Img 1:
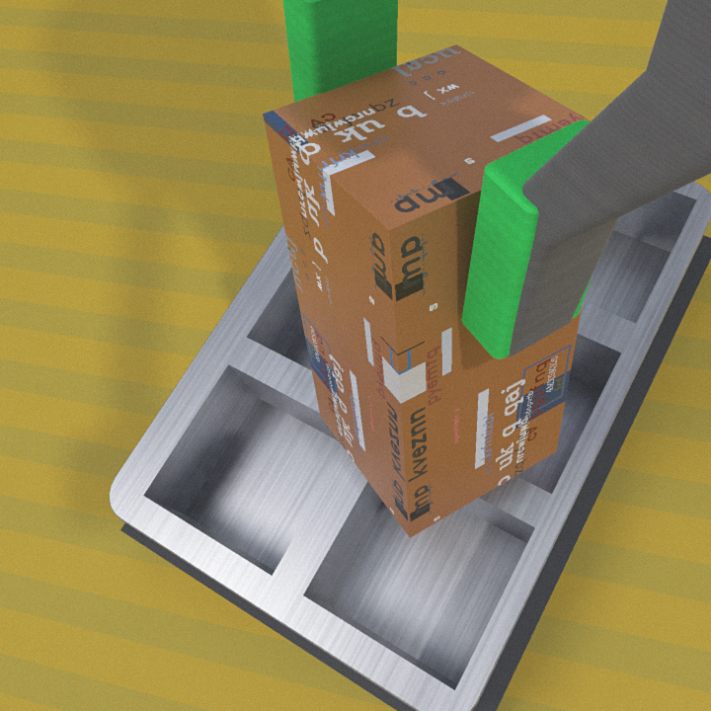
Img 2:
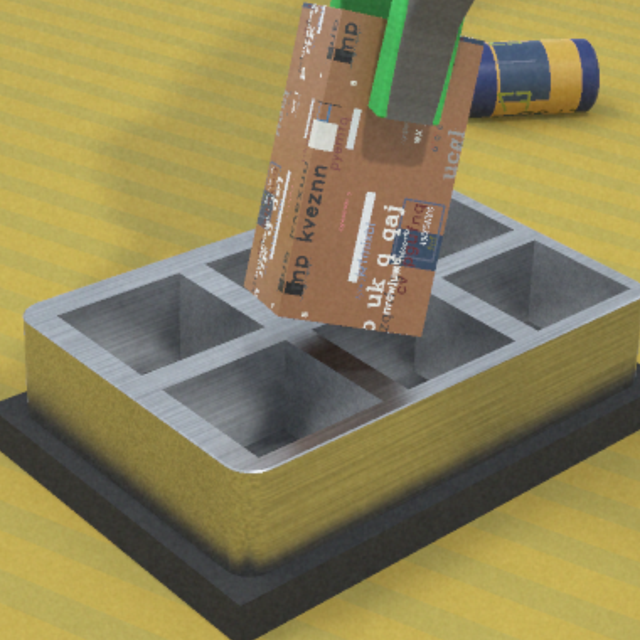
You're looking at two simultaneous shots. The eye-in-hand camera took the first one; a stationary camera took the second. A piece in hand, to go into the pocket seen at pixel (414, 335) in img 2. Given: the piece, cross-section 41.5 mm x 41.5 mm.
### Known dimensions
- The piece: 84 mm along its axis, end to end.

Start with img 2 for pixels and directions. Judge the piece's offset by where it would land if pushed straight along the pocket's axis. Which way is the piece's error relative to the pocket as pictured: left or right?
Left
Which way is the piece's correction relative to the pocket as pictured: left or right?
Right
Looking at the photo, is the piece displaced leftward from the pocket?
Yes
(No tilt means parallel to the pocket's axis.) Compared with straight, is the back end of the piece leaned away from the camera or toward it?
Away from the camera
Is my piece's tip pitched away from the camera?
No.
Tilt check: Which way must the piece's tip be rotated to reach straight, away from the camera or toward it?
The tip must be rotated 20° away from the camera.
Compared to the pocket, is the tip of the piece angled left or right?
Left.
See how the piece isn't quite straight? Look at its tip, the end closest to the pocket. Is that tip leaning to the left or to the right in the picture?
Left
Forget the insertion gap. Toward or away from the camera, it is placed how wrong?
Too much toward the camera
